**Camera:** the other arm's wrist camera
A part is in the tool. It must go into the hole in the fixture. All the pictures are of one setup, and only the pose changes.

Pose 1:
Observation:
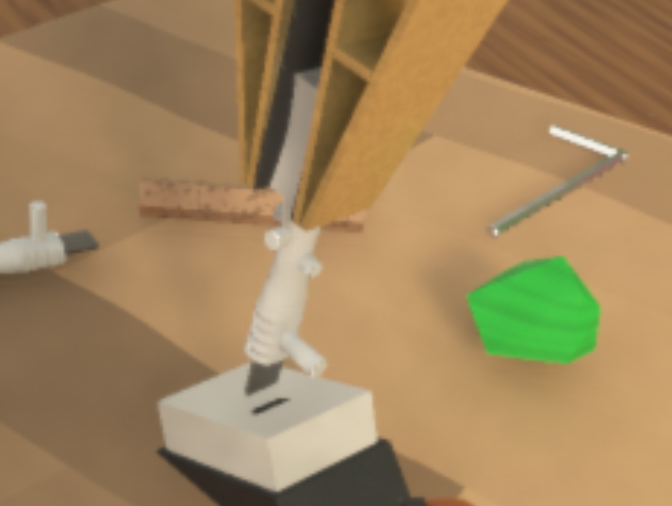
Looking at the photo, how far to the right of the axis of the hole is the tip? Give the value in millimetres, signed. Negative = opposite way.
-1.3

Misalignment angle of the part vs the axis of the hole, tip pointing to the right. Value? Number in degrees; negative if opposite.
-18

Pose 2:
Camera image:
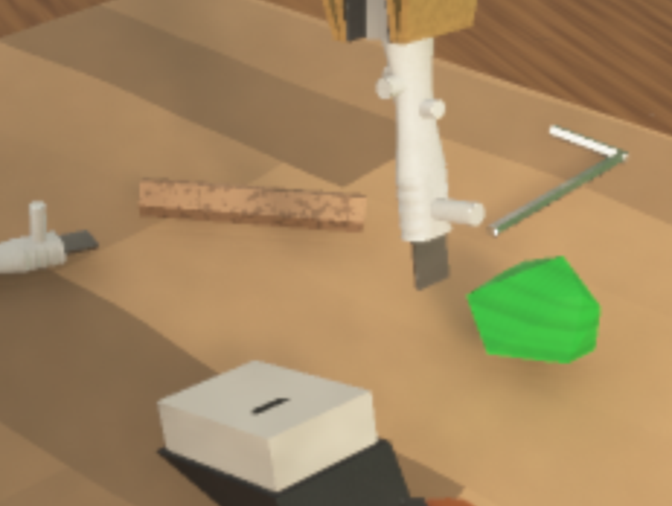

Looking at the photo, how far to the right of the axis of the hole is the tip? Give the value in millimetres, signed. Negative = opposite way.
31.6

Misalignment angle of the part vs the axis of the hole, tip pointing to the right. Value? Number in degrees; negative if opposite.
0

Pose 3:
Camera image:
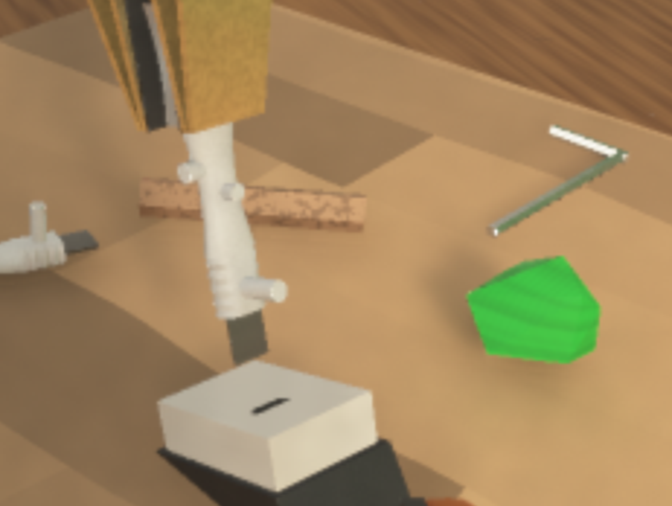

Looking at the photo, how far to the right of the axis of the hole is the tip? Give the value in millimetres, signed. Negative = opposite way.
-2.2

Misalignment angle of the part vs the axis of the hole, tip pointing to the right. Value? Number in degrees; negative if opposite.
1

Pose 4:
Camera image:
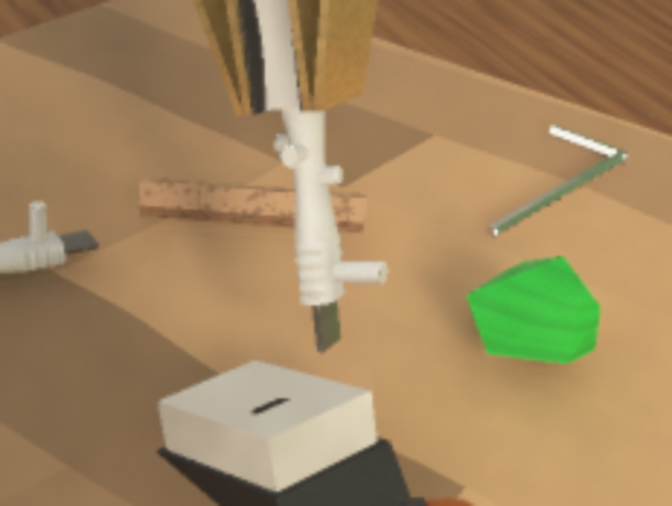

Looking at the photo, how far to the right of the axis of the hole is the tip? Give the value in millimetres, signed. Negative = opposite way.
12.2

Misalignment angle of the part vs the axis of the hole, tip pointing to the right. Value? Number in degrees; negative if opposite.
-1

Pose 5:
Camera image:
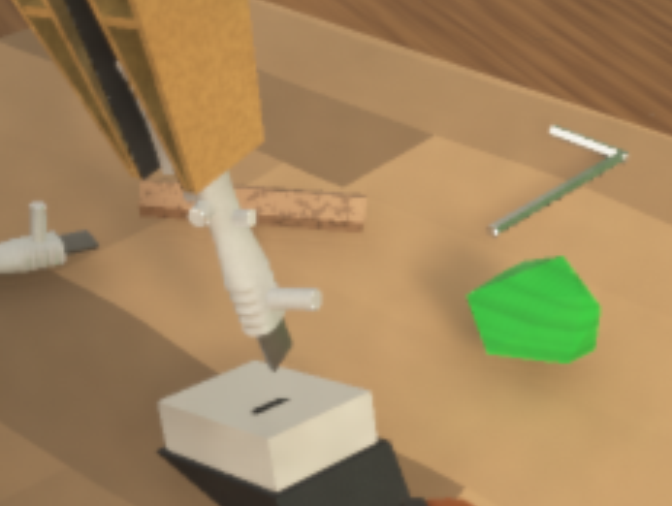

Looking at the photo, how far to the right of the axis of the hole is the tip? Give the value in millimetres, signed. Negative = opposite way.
3.3

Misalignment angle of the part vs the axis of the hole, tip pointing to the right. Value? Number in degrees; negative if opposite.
11

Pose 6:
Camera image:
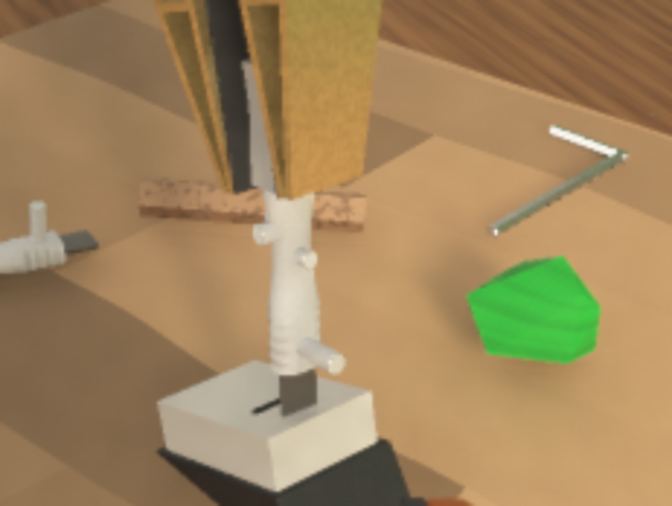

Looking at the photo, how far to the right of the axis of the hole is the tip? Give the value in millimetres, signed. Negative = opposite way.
4.9

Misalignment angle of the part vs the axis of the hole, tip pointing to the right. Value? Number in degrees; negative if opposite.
-6

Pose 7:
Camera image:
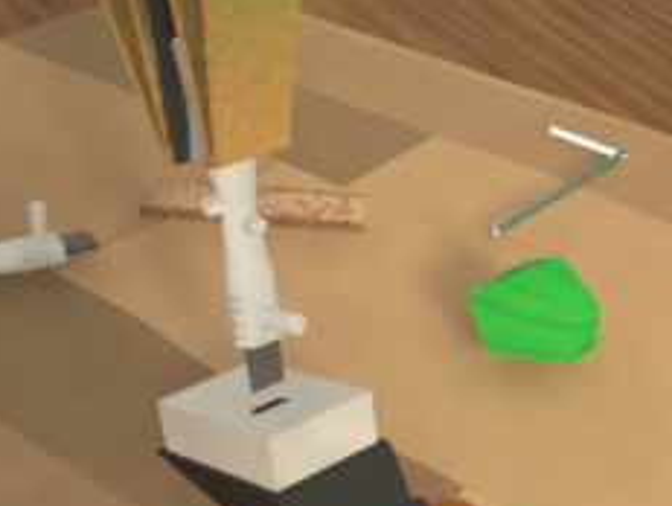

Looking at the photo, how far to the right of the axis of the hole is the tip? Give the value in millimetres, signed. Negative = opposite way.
0.0

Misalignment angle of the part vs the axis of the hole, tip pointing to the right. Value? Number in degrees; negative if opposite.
0

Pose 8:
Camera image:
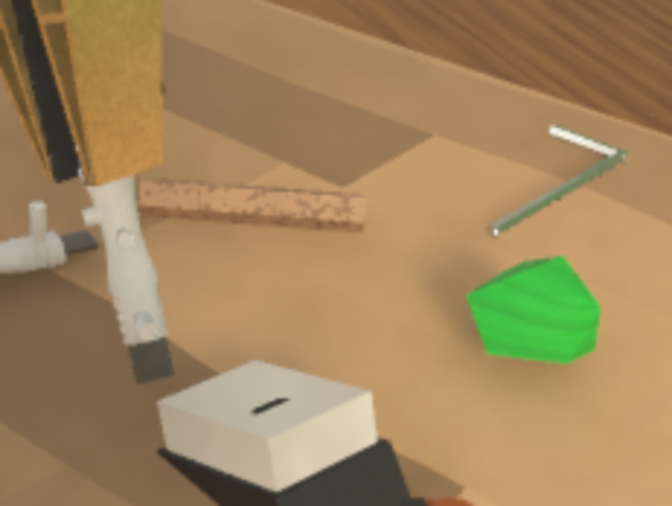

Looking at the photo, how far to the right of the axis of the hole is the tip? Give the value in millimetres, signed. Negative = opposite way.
-21.1

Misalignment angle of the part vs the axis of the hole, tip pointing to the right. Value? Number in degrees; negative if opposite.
2
